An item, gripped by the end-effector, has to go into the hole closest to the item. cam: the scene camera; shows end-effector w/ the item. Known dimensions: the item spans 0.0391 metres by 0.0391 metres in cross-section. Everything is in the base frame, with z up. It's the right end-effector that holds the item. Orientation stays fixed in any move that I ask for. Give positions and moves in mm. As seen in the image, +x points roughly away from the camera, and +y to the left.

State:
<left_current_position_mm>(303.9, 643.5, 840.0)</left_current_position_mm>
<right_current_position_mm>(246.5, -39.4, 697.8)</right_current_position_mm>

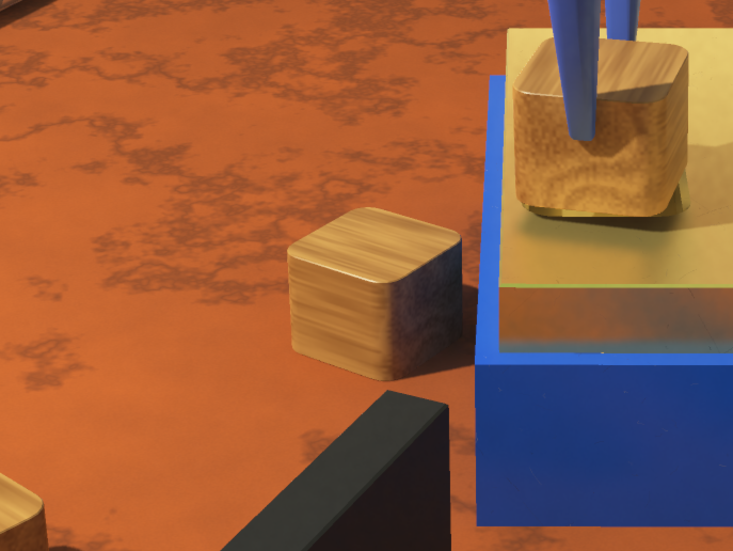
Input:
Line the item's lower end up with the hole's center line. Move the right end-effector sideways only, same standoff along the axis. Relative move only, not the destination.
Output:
(10.0, -0.8, 0.0)
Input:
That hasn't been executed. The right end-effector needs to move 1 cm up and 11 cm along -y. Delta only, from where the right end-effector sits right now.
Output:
(0.0, -110.0, 10.0)
